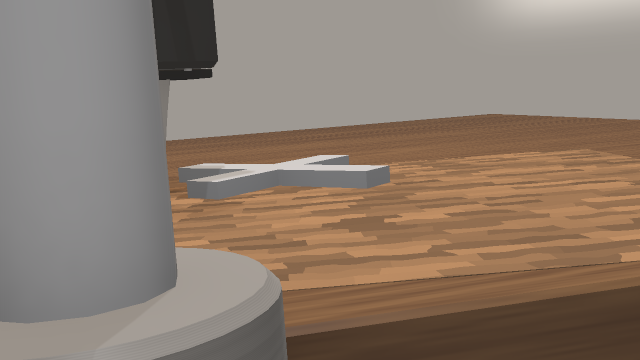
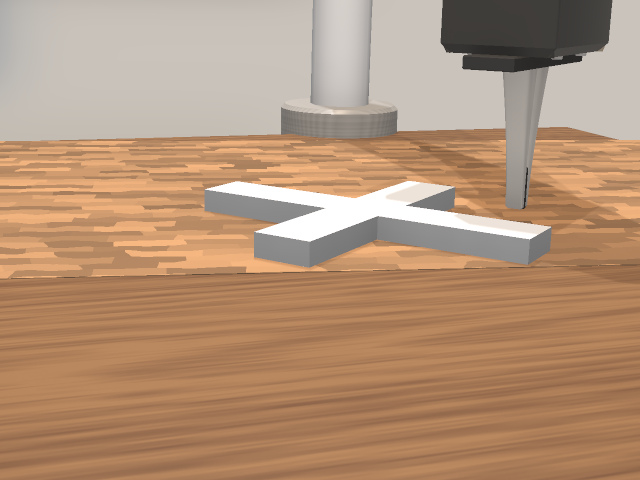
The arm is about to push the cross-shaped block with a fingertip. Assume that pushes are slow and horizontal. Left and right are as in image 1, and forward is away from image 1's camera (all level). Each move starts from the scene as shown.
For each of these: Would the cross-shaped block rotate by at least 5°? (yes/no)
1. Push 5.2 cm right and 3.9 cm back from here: yes
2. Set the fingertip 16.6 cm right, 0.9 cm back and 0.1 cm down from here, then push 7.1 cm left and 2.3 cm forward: yes
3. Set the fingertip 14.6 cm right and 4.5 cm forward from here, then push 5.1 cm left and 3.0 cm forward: yes
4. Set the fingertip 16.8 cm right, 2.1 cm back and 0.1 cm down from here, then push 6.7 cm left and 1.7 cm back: yes
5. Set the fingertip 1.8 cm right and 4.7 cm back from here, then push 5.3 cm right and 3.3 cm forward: yes
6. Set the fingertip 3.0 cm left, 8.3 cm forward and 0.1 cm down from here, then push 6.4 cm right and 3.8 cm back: no
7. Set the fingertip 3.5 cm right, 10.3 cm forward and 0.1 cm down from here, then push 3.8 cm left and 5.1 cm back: yes
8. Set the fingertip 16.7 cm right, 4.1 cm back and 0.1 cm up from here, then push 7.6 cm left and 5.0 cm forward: no
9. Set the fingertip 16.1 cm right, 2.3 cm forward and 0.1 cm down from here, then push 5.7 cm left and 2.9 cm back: yes
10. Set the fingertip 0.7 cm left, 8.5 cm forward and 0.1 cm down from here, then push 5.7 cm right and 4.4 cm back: no
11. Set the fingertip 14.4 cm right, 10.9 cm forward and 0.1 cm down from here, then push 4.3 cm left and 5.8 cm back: no
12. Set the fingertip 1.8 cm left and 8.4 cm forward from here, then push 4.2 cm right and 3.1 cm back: no
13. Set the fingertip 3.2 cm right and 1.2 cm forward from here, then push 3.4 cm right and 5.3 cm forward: yes
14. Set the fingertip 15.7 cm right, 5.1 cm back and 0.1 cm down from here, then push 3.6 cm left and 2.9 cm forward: no
